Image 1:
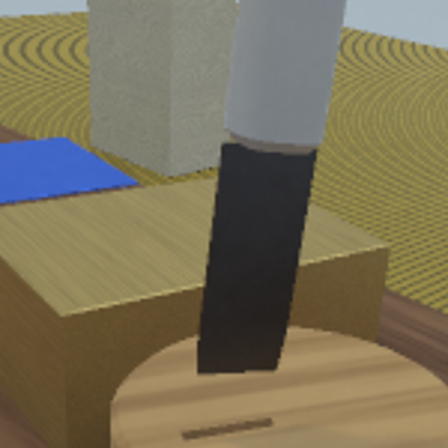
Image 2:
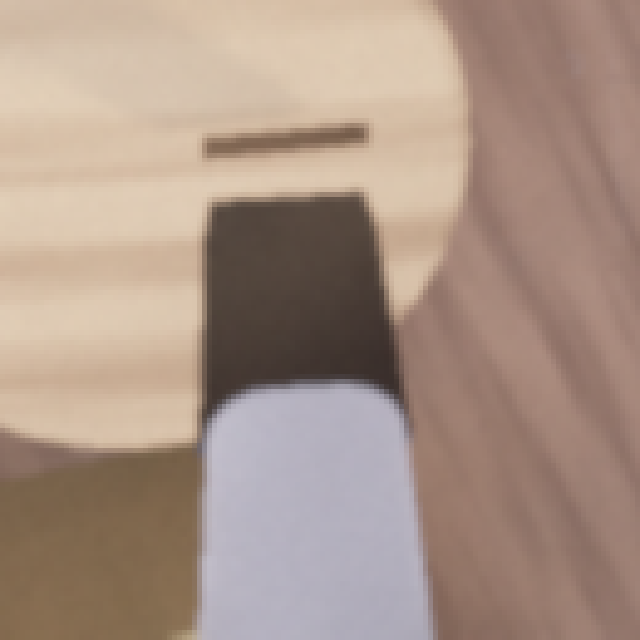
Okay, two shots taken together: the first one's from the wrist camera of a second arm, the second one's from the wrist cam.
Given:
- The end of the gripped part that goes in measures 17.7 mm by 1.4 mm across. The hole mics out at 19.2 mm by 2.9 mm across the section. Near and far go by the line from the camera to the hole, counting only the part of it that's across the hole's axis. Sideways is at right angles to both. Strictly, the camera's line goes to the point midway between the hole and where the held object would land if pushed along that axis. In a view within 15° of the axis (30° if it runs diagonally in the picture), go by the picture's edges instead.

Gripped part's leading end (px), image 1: (237, 372)
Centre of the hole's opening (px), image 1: (228, 428)
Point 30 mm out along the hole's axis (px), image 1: (237, 291)
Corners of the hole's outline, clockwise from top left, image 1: (180, 432), (270, 417), (275, 425), (184, 440)
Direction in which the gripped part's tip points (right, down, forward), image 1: [-0.15, 0.90, 0.42]
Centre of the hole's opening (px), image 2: (285, 141)
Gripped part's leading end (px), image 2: (287, 197)
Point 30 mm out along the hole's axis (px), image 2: (330, 261)
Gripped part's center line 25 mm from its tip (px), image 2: (296, 325)
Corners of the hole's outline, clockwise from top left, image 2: (201, 136), (369, 121), (369, 144), (201, 159)
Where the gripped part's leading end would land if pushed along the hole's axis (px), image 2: (271, 152)
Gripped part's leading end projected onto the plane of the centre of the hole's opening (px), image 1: (234, 424)

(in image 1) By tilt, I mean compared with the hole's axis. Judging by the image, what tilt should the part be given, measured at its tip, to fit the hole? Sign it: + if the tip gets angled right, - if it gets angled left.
4.3°

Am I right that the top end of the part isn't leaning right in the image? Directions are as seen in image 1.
No

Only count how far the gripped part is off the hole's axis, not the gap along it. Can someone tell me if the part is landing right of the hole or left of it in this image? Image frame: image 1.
It's landing right of it.

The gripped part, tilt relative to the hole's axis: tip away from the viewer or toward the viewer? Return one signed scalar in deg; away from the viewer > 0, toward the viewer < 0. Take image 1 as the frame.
-5.5

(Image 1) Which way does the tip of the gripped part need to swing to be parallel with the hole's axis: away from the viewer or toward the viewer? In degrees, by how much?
5.5° away

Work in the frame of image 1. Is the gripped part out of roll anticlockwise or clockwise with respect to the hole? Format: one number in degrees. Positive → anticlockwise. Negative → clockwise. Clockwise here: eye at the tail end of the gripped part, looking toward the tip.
1.2

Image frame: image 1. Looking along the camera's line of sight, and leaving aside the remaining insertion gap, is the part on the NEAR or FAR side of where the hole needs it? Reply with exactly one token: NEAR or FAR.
FAR

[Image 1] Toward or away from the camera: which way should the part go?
Toward the camera

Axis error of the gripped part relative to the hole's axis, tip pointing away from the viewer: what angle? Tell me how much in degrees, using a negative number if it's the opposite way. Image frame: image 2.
-1.5

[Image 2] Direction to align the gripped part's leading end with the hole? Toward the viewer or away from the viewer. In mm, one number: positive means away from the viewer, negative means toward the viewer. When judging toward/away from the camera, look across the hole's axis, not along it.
-0.8
